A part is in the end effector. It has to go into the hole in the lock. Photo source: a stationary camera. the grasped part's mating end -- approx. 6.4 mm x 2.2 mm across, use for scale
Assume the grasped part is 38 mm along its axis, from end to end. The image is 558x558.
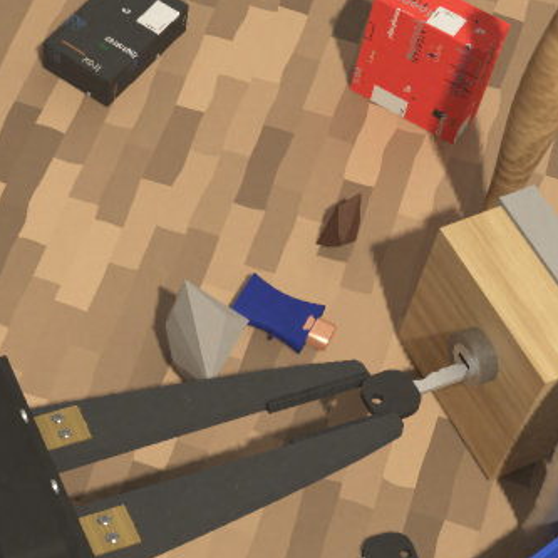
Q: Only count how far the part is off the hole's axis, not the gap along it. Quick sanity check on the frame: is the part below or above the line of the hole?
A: Below

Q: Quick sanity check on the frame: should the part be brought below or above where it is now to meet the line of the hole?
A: Above

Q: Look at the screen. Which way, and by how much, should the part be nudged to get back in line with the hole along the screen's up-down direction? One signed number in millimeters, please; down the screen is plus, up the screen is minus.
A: -3 mm
